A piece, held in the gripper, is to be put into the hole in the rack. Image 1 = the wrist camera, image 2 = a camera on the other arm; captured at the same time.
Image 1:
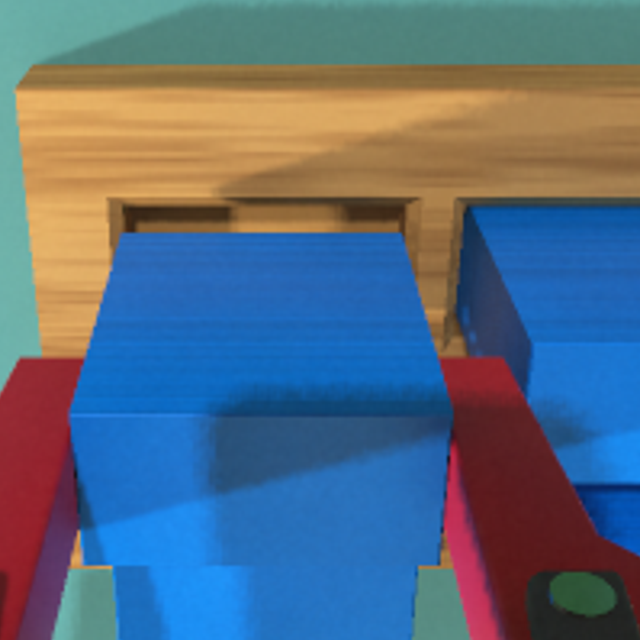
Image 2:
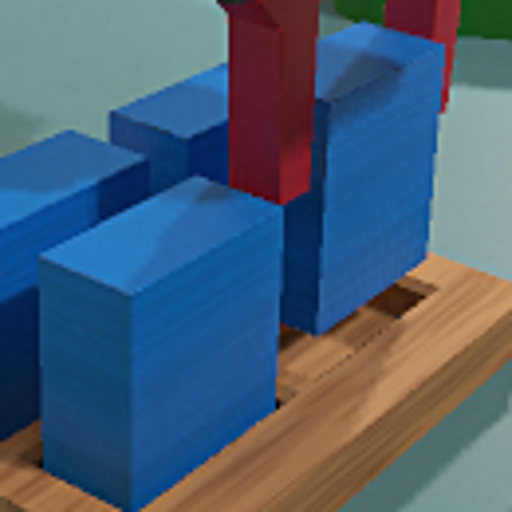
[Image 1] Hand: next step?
It's lined up and straight, so slide it straight in.
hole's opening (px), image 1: (264,278)
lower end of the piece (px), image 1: (261,294)
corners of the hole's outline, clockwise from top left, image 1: (120,209), (408,209), (400,344), (129,344)
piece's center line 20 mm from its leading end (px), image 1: (261,374)
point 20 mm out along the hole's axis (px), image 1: (265,352)
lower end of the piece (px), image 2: (333,282)
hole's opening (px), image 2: (327,310)
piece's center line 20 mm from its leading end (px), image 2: (339,179)
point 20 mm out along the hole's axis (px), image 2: (334,209)
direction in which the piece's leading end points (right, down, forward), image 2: [-0.07, 0.91, 0.40]
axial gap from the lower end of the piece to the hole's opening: 5.8 mm
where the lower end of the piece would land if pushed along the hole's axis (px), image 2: (331,310)
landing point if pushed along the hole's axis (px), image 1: (261,275)

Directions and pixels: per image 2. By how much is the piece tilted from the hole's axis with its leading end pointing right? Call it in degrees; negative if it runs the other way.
0.0

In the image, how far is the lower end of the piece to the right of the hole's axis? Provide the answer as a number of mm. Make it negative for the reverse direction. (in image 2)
0.7

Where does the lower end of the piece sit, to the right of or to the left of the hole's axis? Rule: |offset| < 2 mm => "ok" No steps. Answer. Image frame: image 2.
ok
